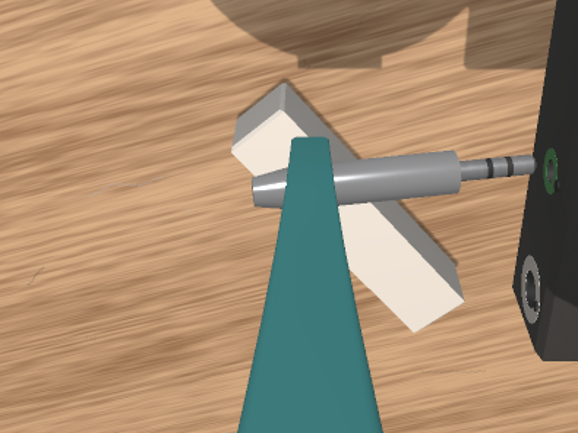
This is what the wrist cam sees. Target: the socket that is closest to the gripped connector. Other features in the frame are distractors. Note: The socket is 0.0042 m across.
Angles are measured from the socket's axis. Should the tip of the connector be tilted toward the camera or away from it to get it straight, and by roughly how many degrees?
Toward the camera, 6°
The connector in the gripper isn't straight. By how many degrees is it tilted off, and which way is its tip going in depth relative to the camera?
6°, tip away from the camera
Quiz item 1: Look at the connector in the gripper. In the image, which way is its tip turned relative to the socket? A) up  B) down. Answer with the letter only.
A
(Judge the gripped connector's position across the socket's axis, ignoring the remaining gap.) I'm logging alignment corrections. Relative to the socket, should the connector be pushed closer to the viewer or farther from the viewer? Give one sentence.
It should be pushed closer to the viewer.
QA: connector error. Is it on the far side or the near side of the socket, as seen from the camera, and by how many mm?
Far side, 2.4 mm
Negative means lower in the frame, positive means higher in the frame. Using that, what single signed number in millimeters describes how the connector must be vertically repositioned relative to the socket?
-1.3 mm
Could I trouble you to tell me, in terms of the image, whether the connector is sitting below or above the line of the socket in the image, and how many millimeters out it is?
Above, 1.3 mm
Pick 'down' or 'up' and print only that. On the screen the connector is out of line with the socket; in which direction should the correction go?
down
